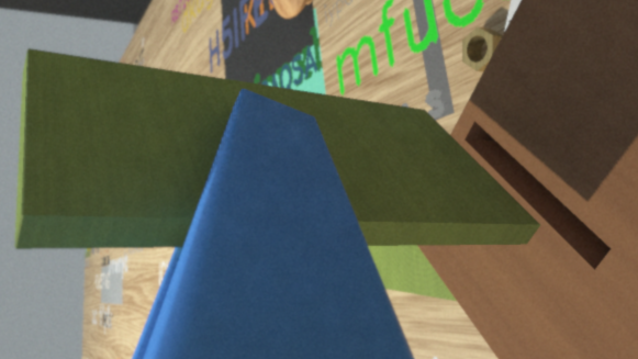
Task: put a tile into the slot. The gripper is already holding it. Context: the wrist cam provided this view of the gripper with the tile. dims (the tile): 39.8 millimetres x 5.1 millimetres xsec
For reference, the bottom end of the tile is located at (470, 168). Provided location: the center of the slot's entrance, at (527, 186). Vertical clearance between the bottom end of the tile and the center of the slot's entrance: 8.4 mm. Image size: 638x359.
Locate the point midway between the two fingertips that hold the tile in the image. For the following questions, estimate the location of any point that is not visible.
(262, 134)
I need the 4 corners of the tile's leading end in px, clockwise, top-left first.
(425, 109), (541, 224), (527, 244), (416, 126)
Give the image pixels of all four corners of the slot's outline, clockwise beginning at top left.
(474, 120), (611, 248), (594, 270), (464, 139)
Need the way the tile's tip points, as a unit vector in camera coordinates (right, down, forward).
[0.86, 0.14, 0.49]
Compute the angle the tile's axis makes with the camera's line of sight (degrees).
41.8 deg
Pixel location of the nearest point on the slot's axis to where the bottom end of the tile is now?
(499, 186)
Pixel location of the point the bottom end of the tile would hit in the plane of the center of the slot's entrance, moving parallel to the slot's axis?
(497, 168)
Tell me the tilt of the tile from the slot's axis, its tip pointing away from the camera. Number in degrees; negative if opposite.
+2.8
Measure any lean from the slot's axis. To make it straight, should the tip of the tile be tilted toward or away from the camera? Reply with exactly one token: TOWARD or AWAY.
TOWARD
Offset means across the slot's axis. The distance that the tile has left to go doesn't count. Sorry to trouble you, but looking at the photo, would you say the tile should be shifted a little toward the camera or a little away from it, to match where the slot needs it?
toward
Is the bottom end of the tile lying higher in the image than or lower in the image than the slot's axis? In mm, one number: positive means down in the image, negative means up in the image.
-4
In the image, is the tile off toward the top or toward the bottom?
Top
